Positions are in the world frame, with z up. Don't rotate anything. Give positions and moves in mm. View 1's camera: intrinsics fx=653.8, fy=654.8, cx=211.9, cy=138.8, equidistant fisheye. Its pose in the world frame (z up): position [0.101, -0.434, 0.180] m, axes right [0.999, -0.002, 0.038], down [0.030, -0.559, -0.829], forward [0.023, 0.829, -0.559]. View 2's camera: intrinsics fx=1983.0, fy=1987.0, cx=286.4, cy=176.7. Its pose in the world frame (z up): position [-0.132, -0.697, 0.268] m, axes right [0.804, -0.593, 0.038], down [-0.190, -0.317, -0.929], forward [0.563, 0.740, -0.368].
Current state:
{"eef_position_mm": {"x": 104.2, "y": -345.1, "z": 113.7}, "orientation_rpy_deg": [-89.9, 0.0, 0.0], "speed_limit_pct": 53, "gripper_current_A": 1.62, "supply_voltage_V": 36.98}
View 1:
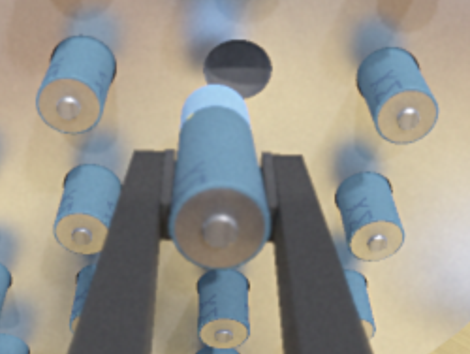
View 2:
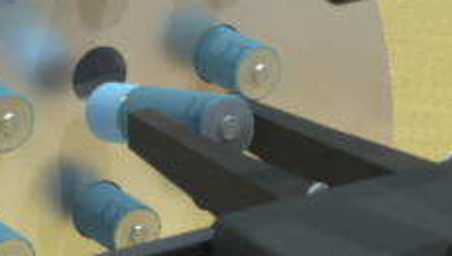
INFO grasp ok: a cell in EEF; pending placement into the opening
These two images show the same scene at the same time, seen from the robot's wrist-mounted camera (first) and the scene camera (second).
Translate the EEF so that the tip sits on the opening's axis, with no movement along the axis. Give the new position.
{"x": 109.4, "y": -345.1, "z": 117.8}
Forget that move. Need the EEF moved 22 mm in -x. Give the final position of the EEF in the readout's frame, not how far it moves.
{"x": 82.2, "y": -345.1, "z": 113.7}
